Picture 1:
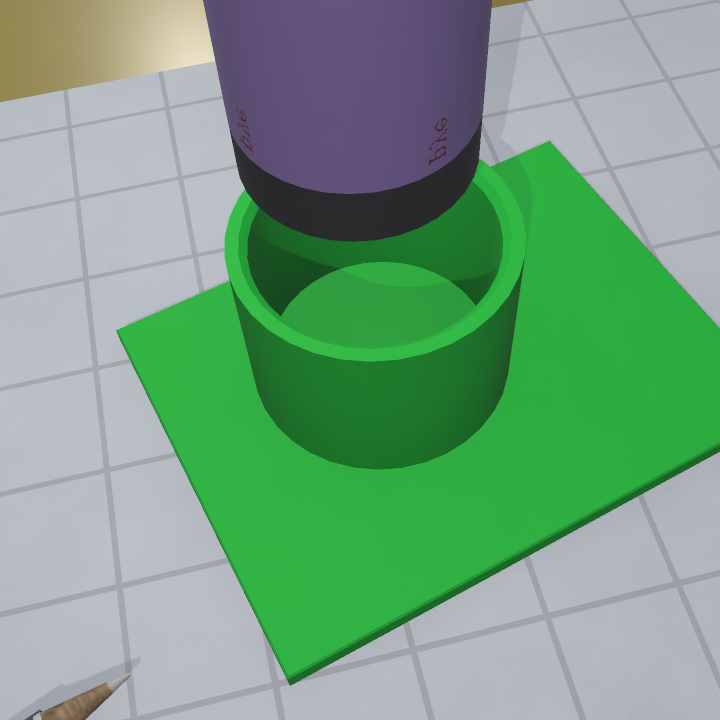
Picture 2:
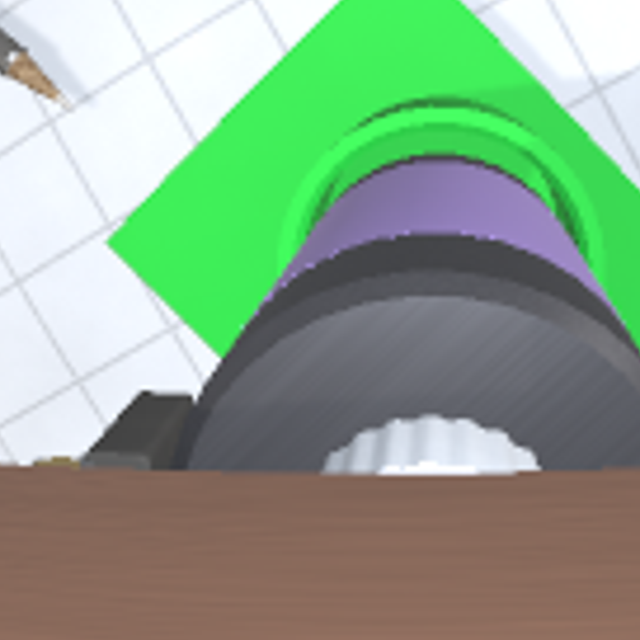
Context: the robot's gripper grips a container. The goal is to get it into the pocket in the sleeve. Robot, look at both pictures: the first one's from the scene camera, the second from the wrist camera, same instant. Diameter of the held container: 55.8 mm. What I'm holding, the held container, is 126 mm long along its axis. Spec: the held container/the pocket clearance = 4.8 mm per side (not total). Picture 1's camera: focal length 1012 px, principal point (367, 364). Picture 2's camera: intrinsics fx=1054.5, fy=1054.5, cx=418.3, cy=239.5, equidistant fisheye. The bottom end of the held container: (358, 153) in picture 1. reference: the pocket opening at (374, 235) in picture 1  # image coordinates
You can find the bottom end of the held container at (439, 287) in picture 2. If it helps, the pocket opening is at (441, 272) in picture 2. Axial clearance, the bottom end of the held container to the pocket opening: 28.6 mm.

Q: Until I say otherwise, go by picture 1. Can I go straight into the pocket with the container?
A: Yes. It's lined up and straight, so slide it straight in.
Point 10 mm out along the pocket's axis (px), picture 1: (372, 208)
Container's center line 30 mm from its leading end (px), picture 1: (351, 49)
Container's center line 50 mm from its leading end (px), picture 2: (437, 359)
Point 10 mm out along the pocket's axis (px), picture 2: (440, 281)
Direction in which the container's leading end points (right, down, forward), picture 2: [0.03, -0.18, 0.98]
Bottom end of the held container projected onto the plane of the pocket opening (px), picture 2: (440, 260)
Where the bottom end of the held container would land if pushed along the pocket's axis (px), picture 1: (363, 233)
